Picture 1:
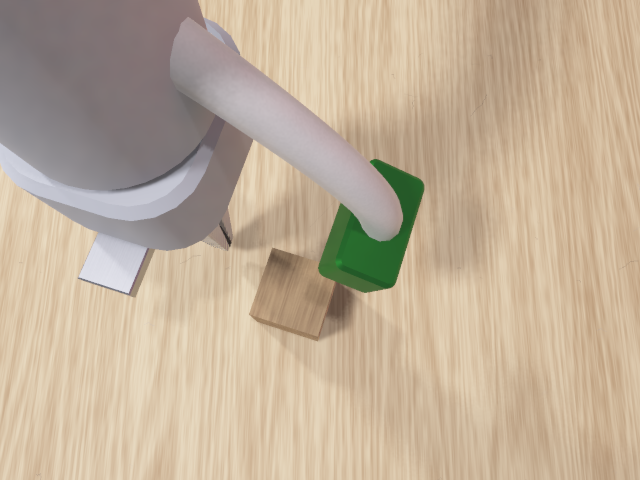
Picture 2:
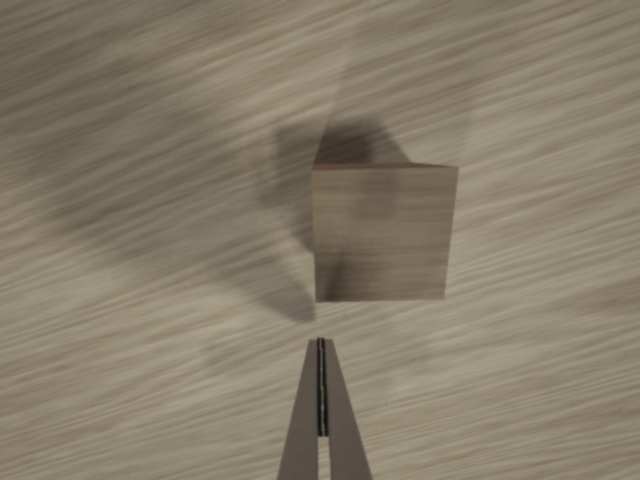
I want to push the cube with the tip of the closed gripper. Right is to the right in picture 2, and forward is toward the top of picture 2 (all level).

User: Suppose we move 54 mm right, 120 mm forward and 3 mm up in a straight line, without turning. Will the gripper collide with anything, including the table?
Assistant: Yes
